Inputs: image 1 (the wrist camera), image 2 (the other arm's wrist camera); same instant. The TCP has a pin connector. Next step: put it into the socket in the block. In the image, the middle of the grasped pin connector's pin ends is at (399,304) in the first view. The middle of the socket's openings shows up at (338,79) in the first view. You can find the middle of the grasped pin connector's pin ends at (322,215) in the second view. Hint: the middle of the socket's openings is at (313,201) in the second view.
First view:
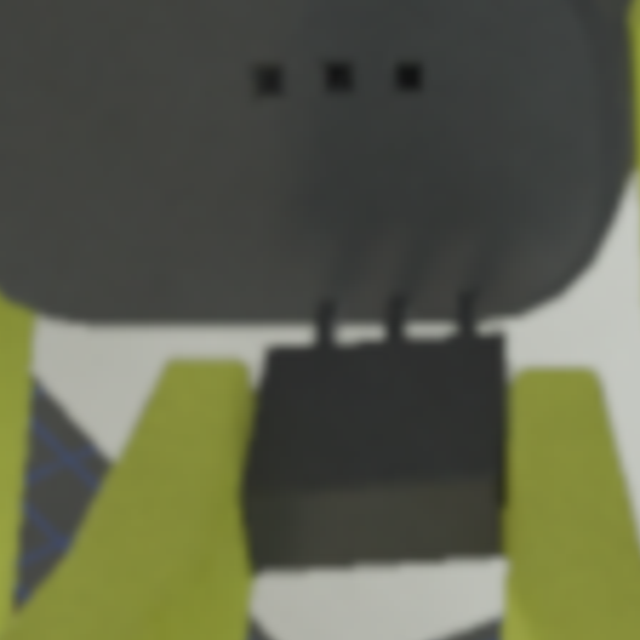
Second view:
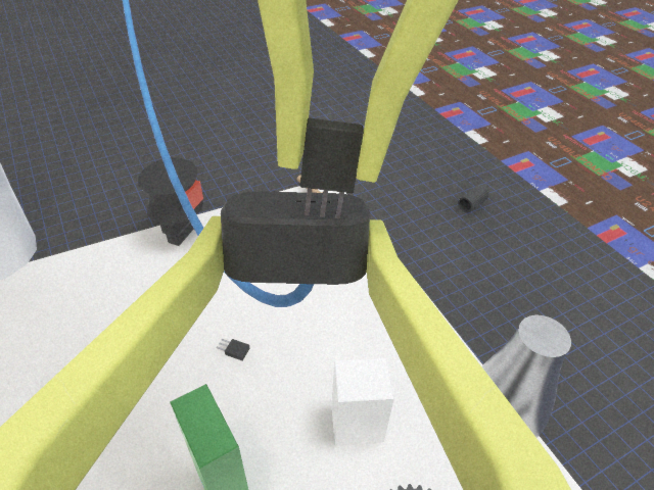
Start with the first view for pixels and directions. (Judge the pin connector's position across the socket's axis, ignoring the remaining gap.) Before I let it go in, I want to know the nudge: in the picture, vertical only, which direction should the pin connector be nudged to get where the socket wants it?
Up
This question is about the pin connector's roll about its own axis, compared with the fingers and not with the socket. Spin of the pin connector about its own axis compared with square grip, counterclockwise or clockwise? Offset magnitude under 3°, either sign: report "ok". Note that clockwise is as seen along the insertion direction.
Counterclockwise
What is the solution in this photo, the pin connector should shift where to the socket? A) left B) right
A
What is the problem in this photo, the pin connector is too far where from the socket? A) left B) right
B
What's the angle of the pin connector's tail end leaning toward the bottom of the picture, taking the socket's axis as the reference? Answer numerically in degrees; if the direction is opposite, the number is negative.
9
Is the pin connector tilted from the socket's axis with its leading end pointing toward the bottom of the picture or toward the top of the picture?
Up
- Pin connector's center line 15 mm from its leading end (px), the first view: (381,453)
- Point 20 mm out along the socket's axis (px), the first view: (247,189)
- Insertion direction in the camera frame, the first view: [0.12, -0.37, 0.92]
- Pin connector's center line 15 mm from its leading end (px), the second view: (331,154)
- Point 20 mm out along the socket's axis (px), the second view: (314,118)
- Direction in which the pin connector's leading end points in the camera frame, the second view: [-0.13, 0.82, 0.55]
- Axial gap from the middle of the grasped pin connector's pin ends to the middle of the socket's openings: 0.6 mm
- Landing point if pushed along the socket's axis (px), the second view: (322,218)
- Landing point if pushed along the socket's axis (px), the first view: (401,300)
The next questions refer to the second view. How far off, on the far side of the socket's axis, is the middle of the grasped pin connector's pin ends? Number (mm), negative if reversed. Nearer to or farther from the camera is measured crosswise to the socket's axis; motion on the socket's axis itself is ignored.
-11.4
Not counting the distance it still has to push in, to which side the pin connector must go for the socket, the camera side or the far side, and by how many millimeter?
To the far side, 11.4 mm.
